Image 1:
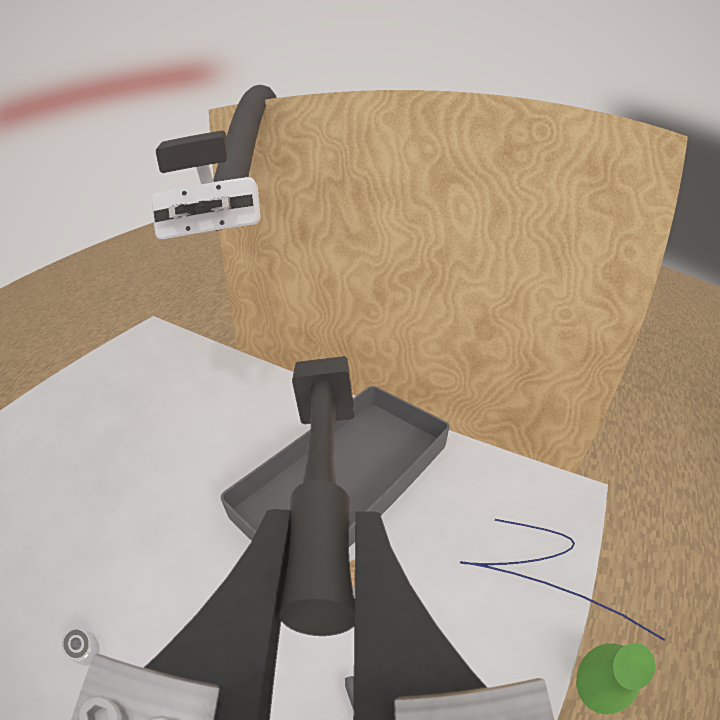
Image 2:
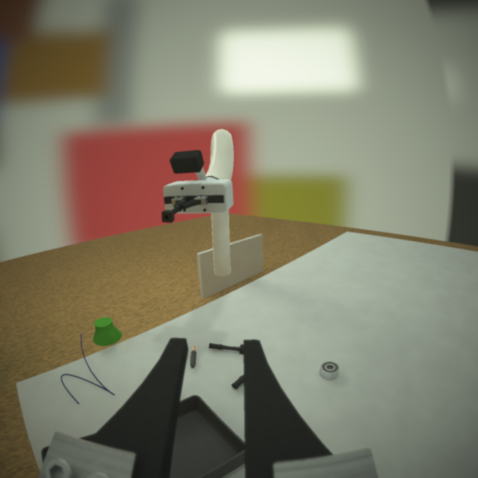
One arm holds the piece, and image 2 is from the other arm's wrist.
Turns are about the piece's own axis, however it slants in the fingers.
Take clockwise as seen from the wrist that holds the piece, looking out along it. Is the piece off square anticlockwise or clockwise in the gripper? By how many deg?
Anticlockwise, 6.0°
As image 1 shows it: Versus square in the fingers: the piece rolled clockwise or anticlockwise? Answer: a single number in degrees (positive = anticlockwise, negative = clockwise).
6.0
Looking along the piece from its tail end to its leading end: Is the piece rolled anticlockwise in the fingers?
Yes
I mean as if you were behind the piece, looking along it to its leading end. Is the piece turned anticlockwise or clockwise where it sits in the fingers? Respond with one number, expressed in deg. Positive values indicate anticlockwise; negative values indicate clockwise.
6.0
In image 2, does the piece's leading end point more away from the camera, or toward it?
Toward
